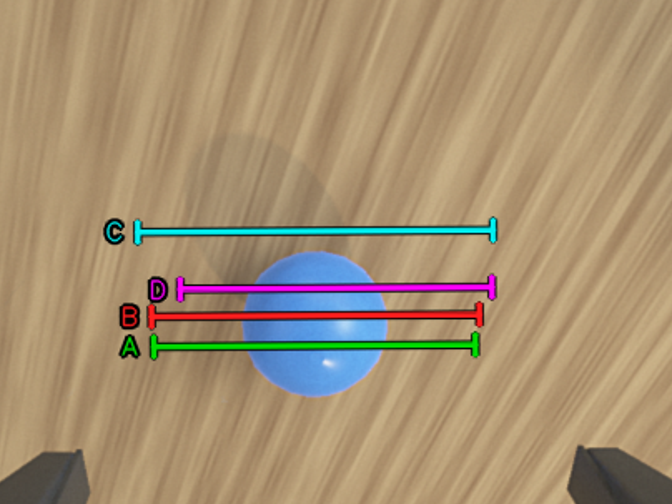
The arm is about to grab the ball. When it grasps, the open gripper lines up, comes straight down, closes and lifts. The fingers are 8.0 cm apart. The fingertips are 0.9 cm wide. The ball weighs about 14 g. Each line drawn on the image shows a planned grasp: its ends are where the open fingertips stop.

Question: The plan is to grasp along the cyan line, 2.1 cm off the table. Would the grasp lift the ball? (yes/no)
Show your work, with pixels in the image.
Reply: Open fingertips: (137, 232) and (493, 230)
Way in: clear.
Between the pads: nothing. They close 0.3 cm to the side of it.
Answer: no
